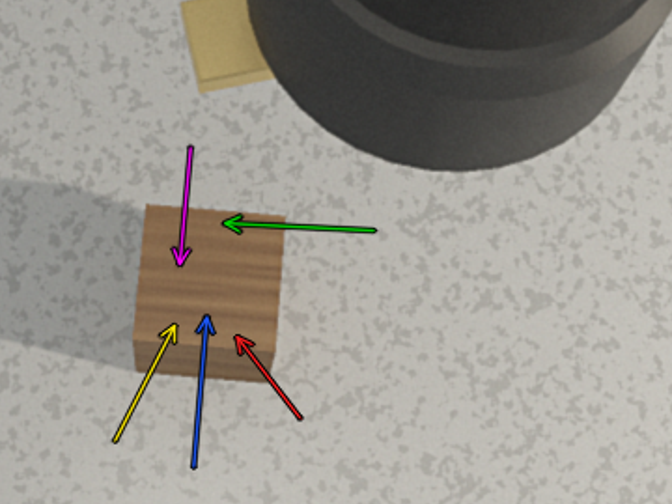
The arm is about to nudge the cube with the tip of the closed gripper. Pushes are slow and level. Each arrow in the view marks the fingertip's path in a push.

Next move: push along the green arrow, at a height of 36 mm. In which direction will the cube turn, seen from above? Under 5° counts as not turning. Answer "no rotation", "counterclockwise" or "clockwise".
counterclockwise
